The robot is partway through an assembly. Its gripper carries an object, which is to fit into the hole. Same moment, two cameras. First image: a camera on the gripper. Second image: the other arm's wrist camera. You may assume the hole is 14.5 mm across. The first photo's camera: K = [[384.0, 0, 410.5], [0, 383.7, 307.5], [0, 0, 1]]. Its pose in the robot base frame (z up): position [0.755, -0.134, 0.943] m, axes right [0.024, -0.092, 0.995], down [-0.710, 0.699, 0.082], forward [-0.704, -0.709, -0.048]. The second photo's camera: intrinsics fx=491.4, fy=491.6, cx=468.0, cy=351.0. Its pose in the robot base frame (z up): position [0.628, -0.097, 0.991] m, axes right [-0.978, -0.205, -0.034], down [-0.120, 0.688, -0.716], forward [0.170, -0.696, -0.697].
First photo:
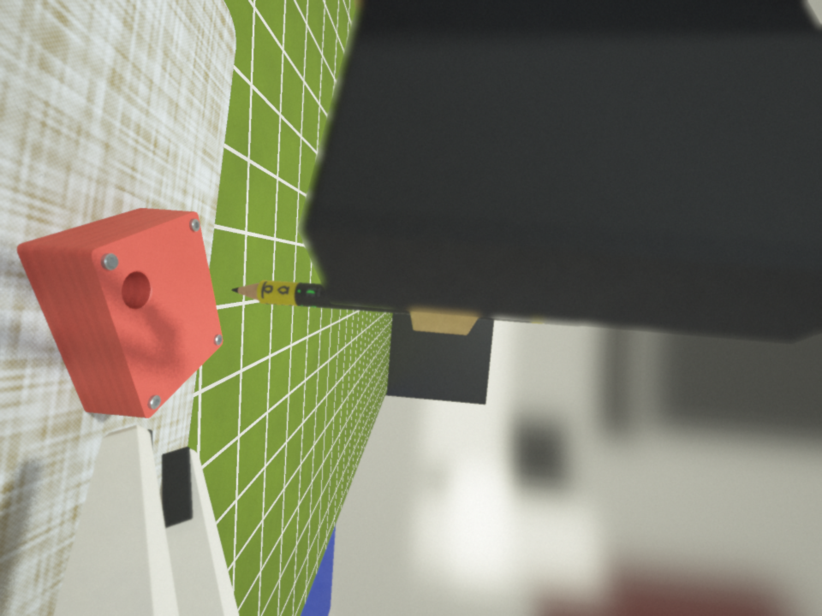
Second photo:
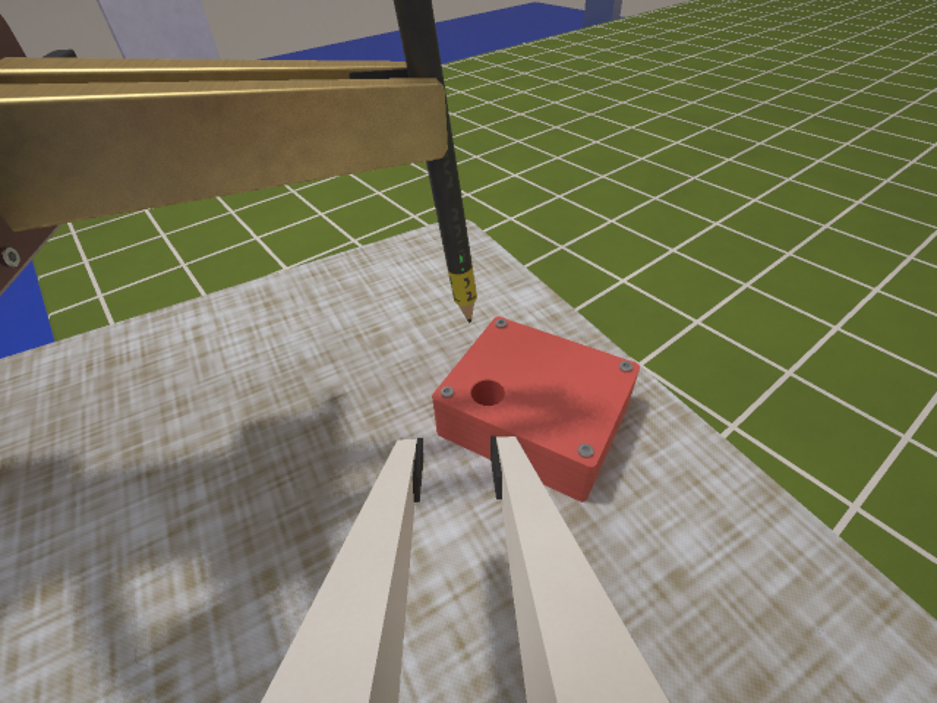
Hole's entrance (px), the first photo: (137, 290)
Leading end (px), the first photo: (232, 289)
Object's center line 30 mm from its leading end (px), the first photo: (310, 295)
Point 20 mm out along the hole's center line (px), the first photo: (188, 294)
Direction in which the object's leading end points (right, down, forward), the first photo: [-0.99, -0.07, 0.15]
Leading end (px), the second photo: (469, 322)
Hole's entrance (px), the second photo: (487, 392)
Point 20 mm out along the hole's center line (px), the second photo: (487, 359)
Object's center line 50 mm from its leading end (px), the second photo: (448, 201)
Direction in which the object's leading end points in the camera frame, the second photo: [0.13, 0.68, 0.73]
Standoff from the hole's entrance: 40 mm
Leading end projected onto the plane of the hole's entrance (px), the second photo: (472, 393)
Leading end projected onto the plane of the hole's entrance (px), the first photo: (126, 281)
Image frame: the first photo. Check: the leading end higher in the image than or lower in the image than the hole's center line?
Higher
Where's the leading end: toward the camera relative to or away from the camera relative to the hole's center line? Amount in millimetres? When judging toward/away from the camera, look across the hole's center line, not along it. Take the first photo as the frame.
Toward, 6 mm
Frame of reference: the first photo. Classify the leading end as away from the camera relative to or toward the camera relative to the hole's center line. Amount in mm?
Toward, 6 mm
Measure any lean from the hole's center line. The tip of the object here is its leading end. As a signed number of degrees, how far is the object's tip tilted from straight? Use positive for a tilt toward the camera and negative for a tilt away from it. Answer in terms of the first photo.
-6°
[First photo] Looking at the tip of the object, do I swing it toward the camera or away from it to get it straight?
Toward
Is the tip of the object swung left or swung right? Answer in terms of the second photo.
It's swung right.
